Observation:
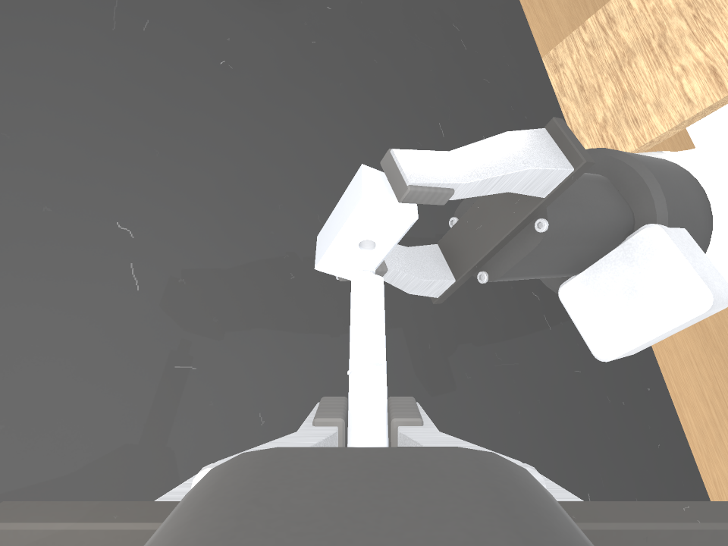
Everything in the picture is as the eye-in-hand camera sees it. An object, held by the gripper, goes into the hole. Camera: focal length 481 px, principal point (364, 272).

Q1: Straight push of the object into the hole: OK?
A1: Yes. It's lined up and straight, so push it straight in.
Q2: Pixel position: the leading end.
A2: (367, 263)
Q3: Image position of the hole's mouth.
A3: (367, 245)
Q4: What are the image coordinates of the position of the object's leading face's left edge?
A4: (359, 263)
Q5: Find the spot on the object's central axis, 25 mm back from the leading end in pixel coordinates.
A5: (367, 336)
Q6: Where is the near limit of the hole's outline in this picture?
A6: (367, 240)
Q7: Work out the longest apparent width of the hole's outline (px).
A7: 17 px
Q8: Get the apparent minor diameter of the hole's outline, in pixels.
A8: 11 px
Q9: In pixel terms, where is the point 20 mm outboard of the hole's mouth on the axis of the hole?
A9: (367, 299)
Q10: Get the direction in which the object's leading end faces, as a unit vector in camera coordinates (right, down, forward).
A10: [0.00, -0.79, 0.62]
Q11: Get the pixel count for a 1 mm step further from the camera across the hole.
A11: 2.2
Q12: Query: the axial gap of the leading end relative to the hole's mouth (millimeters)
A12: 7.1 mm
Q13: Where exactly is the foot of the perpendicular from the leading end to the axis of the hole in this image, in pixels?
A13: (367, 263)
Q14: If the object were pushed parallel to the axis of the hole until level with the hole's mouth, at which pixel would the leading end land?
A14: (367, 245)
